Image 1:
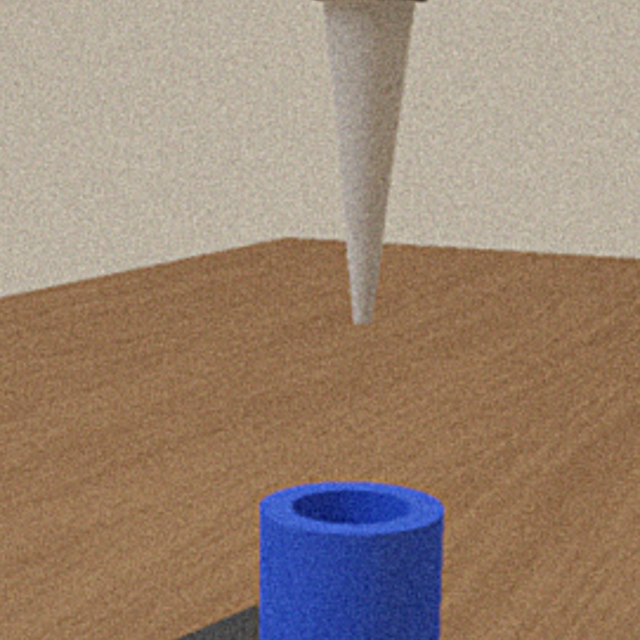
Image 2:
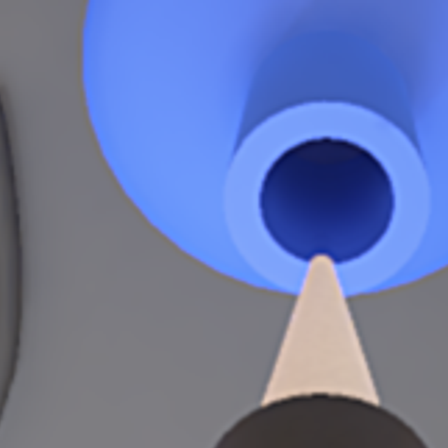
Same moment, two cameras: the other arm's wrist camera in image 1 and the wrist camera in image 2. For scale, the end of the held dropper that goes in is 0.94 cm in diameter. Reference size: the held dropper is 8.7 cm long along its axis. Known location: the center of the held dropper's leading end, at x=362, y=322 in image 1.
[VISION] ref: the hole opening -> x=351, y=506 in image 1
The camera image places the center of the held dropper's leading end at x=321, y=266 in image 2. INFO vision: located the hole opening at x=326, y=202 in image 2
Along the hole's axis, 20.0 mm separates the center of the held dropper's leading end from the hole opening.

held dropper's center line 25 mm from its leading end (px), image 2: x=320, y=423

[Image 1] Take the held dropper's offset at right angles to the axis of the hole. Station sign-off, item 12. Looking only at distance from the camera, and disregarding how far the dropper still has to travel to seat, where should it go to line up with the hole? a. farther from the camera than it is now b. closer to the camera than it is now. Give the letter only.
b

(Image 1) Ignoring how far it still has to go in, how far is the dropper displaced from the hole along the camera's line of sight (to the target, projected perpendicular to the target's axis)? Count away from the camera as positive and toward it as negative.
+1.4 mm
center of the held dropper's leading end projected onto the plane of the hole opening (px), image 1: x=359, y=503
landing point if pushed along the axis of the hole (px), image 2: x=322, y=186
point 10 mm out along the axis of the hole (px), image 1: x=353, y=417
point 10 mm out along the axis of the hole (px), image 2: x=326, y=239

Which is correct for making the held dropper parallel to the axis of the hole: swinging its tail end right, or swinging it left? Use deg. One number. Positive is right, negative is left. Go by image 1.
0
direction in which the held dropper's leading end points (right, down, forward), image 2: [0.00, -0.27, 0.96]
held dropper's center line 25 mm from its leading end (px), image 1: x=367, y=78
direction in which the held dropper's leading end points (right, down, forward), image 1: [-0.02, 0.96, 0.26]
